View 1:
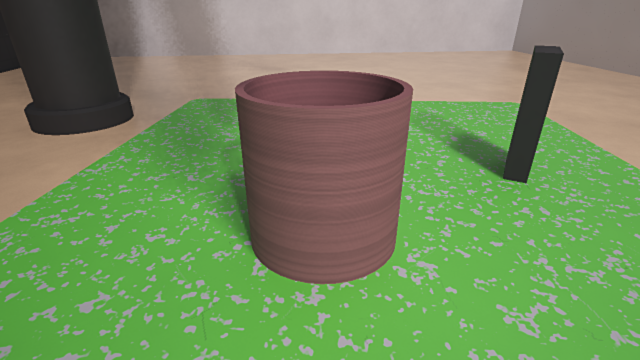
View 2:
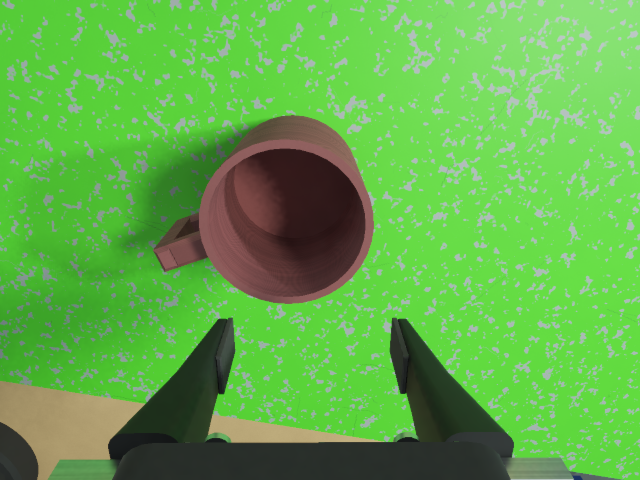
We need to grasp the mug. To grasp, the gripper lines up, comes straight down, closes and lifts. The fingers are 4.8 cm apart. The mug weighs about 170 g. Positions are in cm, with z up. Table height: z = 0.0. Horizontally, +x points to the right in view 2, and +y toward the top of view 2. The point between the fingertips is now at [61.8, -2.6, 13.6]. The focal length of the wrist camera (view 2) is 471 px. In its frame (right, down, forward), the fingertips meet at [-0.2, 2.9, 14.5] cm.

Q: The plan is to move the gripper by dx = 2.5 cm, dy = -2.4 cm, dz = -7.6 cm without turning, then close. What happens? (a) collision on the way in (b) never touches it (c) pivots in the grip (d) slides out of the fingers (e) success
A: a

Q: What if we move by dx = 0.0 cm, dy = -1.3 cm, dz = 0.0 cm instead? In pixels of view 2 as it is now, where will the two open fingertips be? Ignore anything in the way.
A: [237, 369] and [388, 369]

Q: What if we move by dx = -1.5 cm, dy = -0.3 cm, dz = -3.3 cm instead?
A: [208, 292] and [336, 292]

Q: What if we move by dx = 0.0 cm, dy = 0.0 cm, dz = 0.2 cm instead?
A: [233, 337] and [391, 337]

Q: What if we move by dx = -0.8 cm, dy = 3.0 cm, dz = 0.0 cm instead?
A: [200, 244] and [369, 244]

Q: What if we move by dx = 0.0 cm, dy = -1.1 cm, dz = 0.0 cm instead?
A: [236, 363] and [388, 362]

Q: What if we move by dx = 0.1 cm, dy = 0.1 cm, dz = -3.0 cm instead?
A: [249, 286] and [381, 286]

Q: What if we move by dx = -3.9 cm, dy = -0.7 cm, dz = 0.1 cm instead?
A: [109, 356] and [263, 356]

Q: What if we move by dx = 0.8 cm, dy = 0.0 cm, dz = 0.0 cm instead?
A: [259, 334] and [415, 334]
